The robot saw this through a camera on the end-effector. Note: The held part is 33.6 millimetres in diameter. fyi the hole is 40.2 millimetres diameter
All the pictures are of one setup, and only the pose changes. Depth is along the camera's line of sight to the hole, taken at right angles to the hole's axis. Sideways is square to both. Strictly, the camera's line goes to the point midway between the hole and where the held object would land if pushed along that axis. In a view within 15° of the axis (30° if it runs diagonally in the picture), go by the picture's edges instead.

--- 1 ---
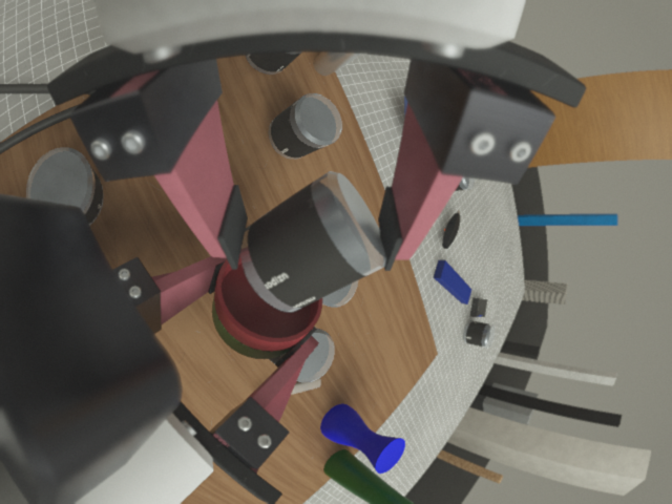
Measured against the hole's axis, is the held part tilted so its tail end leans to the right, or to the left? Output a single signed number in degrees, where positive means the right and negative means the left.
27
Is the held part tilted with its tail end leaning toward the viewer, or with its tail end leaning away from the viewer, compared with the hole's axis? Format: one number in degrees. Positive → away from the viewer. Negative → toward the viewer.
18
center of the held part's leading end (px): (270, 269)
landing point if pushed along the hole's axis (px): (261, 287)

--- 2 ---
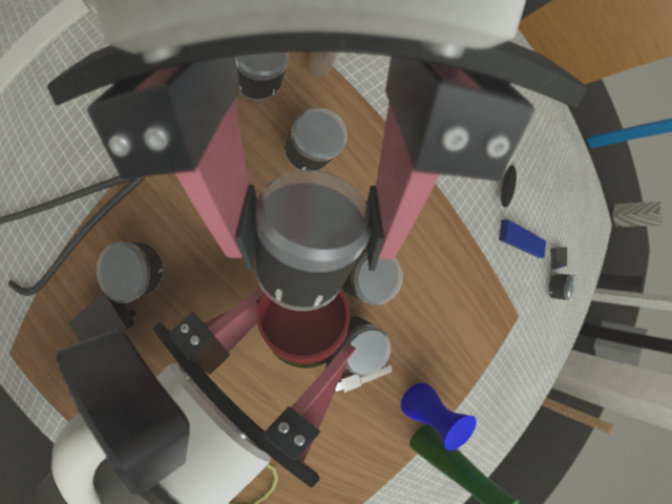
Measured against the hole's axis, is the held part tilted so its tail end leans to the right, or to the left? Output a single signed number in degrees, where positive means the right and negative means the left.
11
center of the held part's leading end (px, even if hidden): (299, 271)
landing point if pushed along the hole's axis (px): (303, 300)

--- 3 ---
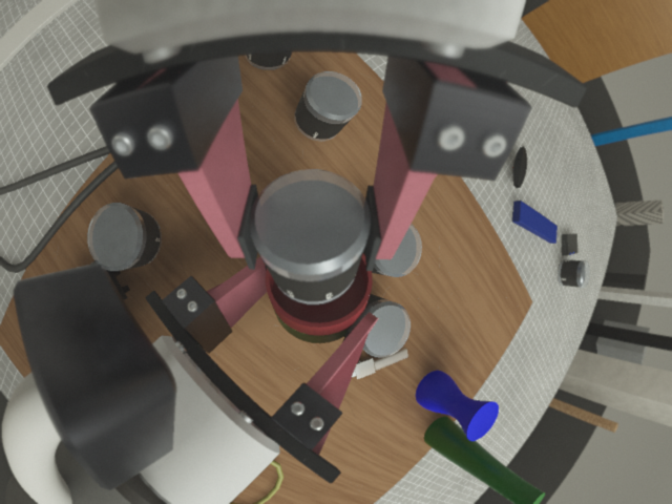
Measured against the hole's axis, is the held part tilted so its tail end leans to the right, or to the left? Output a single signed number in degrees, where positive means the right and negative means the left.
-1
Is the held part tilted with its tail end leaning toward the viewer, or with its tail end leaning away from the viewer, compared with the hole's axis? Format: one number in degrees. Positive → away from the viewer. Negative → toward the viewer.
-11
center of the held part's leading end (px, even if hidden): (314, 263)
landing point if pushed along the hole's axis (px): (314, 270)

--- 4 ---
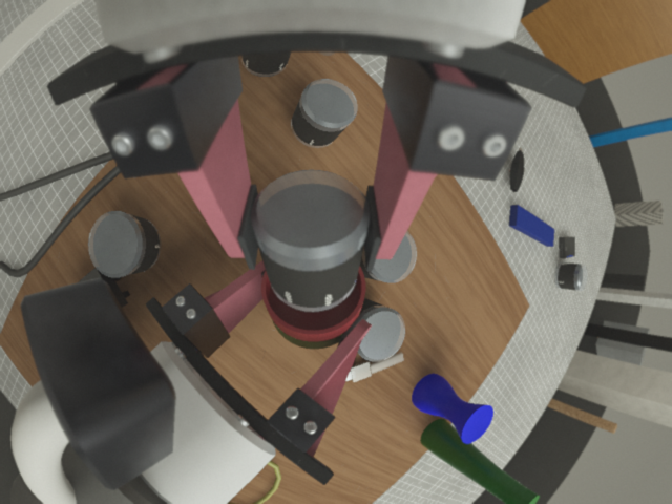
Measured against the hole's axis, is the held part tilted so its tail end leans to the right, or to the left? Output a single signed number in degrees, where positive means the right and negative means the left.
0
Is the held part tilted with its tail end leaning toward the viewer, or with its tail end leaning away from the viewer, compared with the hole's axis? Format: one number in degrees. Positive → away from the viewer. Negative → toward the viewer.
0
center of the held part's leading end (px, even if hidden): (312, 272)
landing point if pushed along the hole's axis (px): (313, 284)

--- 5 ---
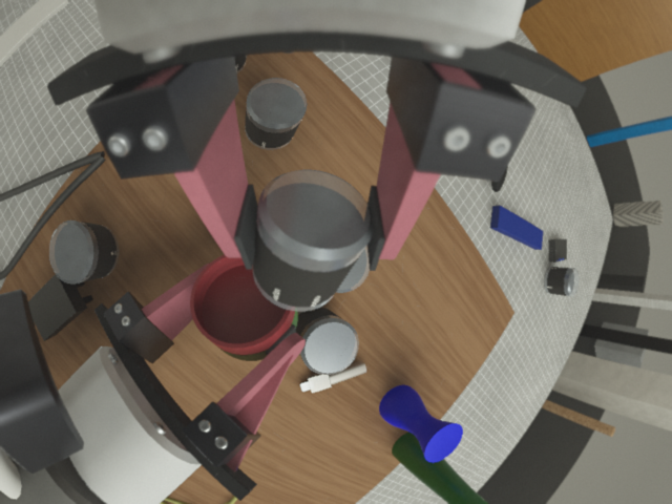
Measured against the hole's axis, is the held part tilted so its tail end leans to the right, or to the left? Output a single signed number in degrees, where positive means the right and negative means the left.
13
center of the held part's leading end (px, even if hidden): (296, 272)
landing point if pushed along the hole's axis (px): (297, 279)

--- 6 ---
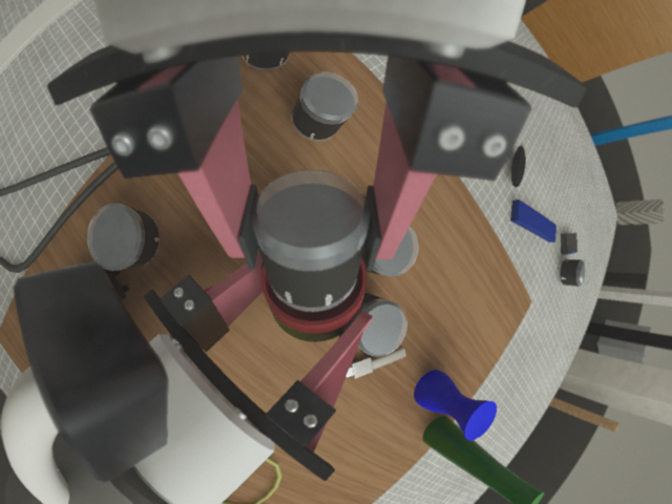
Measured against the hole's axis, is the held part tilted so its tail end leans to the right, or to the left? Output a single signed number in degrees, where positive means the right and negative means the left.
0
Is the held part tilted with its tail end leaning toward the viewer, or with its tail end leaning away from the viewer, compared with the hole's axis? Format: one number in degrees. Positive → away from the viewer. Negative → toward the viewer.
0
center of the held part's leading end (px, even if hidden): (312, 272)
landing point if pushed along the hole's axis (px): (313, 279)
